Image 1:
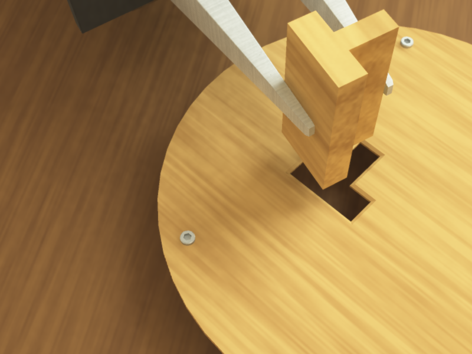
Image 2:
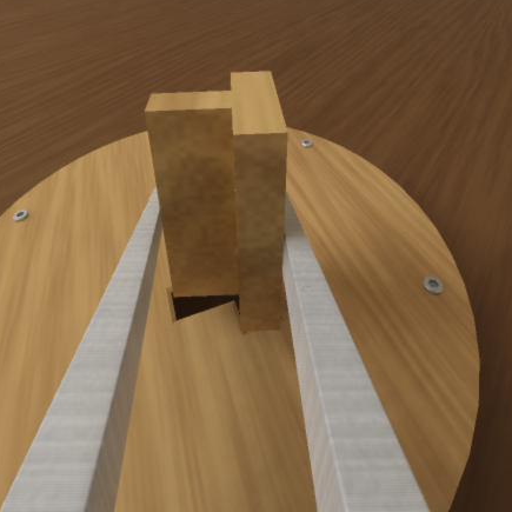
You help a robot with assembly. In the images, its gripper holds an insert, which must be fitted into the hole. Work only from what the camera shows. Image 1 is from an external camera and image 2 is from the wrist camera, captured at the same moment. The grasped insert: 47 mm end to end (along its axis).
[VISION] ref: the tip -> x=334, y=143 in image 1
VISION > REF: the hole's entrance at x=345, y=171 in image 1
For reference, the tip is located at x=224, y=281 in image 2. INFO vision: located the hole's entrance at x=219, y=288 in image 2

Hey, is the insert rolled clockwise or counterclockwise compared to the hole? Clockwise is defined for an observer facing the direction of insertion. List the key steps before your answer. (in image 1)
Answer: Across its tip, its midline runs from x=301, y=160 to x=366, y=127
Matched to the hole, that would run from x=309, y=167 to x=359, y=120
So it's rolled about 17° clockwise
So: Clockwise
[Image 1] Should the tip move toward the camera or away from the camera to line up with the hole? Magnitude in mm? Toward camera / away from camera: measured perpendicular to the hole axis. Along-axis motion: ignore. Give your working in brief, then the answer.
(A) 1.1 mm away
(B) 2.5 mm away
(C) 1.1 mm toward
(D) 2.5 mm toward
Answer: Image 1: tip at x=334, y=143, hole at x=345, y=171
Image 2: tip at x=224, y=281, hole at x=219, y=288
Let g be the gap along the axis, d the offset away from image 1's camera, and s the offset to the right in image 1
s ≈ -4.9 mm
In image 1 it looks 7.1 mm out along the axis: 0.55 g + 0.84 d + 0.02 s = 7.1
In image 2 it looks 1.1 mm out along the axis: 0.58 g - 0.52 d + 0.62 s = 1.1
Solving: g = 9.3 mm, d = 2.5 mm
So: D
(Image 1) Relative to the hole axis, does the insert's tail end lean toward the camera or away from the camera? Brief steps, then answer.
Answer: Tip at x=334, y=143
30 mm back along its center line: x=345, y=80
If it were straight, that would be at x=347, y=78
The difference has a component of 2.4 px toward the camera
At about 2.99 px/mm, that's 2.4 / 2.99 = 0.8 mm
Its tail end leans asin(0.8 / 30) = 2° that way, so its tip points away from the camera
So: Toward
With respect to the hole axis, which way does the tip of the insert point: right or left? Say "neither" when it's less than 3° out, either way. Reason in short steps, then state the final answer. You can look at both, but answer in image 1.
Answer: Tip at x=334, y=143
30 mm back along its center line: x=345, y=80
If it were straight, that would be at x=347, y=78
The difference has a component of 1.7 px left
At about 3.88 px/mm, that's 1.7 / 3.88 = 0.4 mm
Its tail end leans asin(0.4 / 30) = 1° that way, so its tip points right
So: neither
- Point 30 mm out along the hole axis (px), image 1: x=359, y=111
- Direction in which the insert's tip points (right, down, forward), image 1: [0.02, 0.51, 0.86]
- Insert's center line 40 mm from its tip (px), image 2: x=215, y=135
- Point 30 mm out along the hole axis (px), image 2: x=209, y=198
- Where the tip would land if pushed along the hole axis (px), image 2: x=227, y=307
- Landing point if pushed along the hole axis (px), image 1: x=331, y=161
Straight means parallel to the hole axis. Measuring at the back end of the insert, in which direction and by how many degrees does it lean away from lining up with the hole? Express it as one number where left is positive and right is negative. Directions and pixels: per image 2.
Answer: -2°
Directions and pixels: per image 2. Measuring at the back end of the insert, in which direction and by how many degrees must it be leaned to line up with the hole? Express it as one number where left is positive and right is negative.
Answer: +2°
